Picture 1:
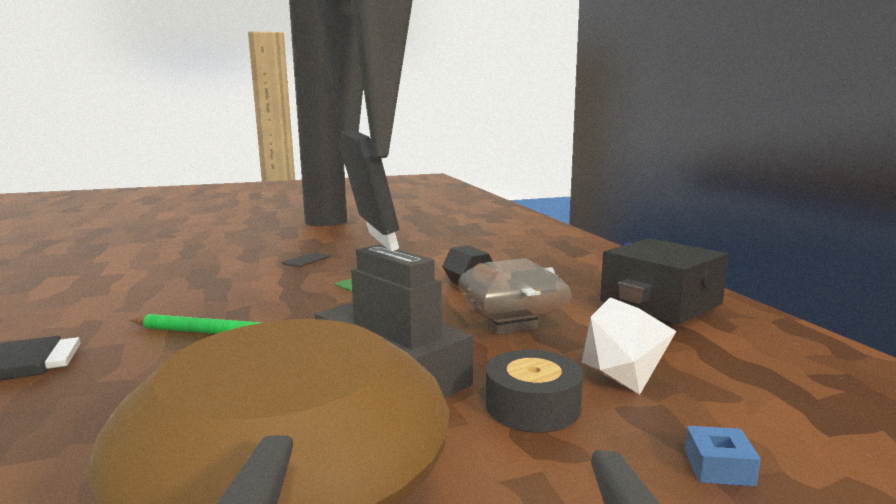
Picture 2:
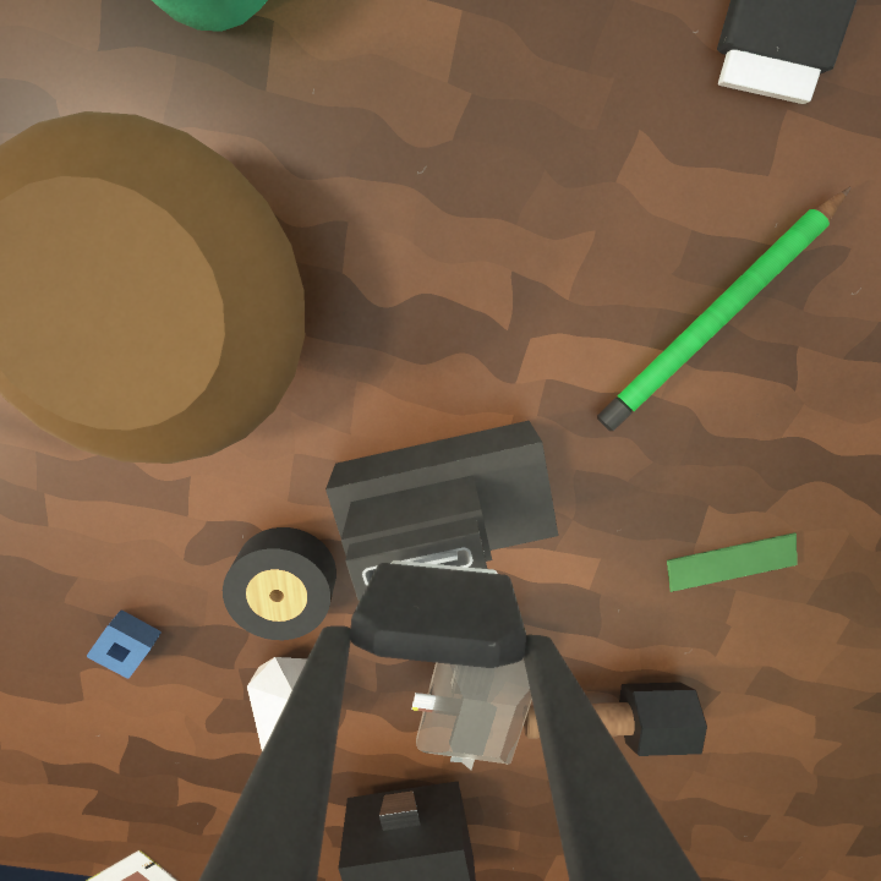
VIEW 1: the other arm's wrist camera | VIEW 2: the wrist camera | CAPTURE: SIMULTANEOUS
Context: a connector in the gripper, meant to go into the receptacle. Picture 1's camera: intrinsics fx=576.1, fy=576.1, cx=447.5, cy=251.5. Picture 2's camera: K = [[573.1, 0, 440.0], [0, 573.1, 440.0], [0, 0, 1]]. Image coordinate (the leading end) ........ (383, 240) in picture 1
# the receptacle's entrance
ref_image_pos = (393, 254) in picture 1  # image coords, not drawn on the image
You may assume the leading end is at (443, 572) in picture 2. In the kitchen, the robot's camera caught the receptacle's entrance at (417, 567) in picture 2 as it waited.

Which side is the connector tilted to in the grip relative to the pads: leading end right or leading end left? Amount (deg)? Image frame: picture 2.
5.8° right
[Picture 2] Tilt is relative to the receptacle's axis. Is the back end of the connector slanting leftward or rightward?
It slants leftward.
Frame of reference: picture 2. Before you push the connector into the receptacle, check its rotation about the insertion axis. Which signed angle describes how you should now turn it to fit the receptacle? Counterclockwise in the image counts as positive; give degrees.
+17.7°
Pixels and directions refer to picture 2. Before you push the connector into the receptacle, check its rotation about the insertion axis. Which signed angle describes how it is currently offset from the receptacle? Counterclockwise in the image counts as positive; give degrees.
-17.7°
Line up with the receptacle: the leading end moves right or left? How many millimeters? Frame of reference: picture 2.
7.4 mm left
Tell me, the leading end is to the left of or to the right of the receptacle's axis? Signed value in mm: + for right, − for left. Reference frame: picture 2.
7.4
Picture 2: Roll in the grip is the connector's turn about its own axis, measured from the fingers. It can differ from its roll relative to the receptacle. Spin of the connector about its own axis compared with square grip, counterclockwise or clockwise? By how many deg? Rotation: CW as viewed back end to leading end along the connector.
0.8° clockwise
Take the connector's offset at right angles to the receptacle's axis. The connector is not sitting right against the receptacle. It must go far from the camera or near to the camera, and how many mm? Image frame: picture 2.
Far from the camera, by 1.2 mm.
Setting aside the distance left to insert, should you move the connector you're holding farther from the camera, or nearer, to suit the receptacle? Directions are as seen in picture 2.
Farther
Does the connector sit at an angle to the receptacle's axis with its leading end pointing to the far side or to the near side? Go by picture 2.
far side
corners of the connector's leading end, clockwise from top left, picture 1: (368, 232), (376, 229), (399, 248), (390, 252)
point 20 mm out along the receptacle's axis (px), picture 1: (392, 209)
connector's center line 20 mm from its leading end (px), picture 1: (372, 199)
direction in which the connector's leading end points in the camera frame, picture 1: [0.20, 0.88, 0.43]
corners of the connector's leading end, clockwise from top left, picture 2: (391, 559), (497, 570), (496, 584), (390, 574)
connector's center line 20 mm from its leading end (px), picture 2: (441, 596)
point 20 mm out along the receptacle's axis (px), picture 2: (417, 609)
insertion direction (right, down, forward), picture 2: [-0.04, -0.33, 0.95]
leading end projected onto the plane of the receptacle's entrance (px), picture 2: (443, 562)
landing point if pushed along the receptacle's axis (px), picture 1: (383, 250)
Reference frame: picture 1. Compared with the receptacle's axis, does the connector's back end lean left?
yes
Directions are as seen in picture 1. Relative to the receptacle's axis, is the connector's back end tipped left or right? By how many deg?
11.9° left
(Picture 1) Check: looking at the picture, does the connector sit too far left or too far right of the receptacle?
Too far left
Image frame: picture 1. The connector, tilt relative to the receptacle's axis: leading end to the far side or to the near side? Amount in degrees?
10.0° to the far side
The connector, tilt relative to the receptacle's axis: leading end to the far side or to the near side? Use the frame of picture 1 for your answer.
far side
